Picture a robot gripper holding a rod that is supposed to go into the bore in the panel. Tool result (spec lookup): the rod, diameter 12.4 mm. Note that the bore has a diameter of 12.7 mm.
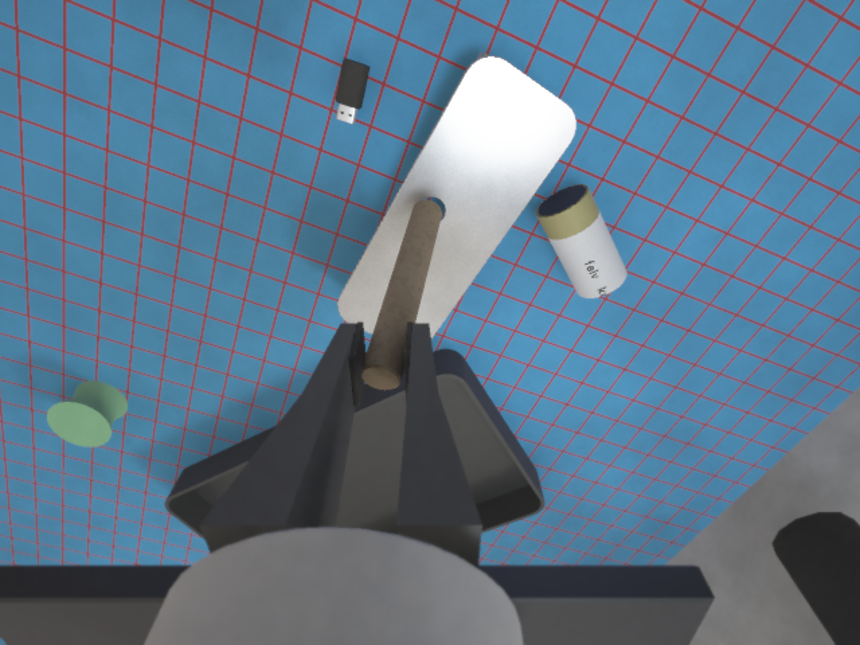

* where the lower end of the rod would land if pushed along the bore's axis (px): [427, 203]
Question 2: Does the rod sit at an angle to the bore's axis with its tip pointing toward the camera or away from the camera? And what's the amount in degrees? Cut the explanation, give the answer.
16 deg toward
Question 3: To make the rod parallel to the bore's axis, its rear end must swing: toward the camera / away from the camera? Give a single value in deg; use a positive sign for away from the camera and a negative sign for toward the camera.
-16
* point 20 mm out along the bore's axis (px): [431, 226]
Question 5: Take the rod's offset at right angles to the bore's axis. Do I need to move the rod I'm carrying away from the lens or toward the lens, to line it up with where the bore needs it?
I need to move it away from the lens.
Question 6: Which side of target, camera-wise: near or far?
Near.
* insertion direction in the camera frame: [0.00, -0.51, 0.86]
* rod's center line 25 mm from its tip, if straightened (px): [427, 233]
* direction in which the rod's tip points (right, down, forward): [0.16, -0.73, 0.67]
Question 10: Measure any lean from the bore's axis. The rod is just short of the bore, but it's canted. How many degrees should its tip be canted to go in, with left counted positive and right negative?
+9°
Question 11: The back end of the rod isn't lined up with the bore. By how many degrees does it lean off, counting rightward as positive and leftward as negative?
-9°
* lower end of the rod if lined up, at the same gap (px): [431, 219]
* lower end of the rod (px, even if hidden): [427, 211]
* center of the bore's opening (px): [431, 210]
